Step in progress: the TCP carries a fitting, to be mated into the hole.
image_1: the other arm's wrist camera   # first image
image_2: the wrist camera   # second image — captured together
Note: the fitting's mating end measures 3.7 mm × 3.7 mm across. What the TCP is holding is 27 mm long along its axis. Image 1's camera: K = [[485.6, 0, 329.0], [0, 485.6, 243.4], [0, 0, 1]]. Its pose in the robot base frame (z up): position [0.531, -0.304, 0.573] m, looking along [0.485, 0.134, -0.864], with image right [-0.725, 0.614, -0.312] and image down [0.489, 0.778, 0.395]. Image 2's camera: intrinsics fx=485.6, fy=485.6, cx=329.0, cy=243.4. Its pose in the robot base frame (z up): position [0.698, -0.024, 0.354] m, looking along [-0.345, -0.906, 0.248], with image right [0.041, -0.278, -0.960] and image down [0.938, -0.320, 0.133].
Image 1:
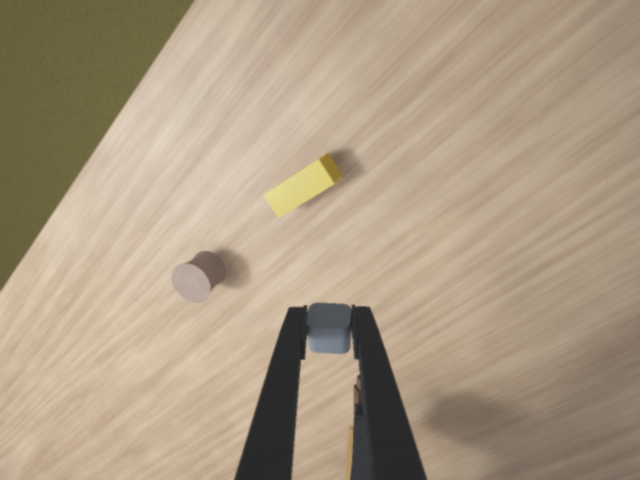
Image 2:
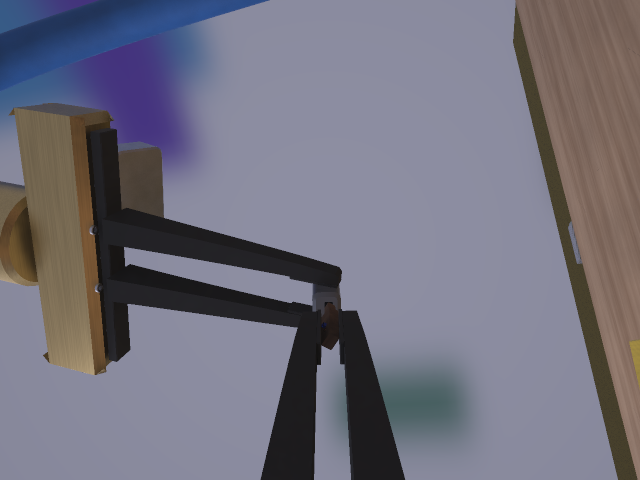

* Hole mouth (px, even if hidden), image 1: [335, 341]
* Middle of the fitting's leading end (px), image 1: [362, 377]
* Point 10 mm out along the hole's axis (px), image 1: [336, 357]
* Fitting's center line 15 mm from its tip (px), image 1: [361, 398]
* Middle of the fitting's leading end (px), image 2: [329, 306]
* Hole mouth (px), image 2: [328, 305]
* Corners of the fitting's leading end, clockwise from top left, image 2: [328, 301], [335, 305], [331, 312], [323, 308]
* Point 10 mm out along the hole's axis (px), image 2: [329, 315]
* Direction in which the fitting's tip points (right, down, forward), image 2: [-0.01, -0.36, 0.93]
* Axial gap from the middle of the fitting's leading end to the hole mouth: 21.6 mm
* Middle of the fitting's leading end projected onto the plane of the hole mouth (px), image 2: [328, 285]
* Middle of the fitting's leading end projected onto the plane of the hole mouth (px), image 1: [362, 343]
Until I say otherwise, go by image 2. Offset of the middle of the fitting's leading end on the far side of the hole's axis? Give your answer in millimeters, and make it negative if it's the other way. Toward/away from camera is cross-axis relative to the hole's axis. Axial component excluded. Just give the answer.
-10.9
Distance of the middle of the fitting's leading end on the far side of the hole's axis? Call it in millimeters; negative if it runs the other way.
-10.9
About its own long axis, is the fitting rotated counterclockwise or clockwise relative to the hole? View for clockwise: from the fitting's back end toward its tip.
Clockwise
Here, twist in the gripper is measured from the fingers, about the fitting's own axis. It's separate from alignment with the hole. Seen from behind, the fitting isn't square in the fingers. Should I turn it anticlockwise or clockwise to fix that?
anticlockwise
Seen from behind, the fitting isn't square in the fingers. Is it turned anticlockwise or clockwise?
clockwise
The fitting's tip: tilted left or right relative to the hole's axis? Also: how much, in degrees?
Right, 1.1°
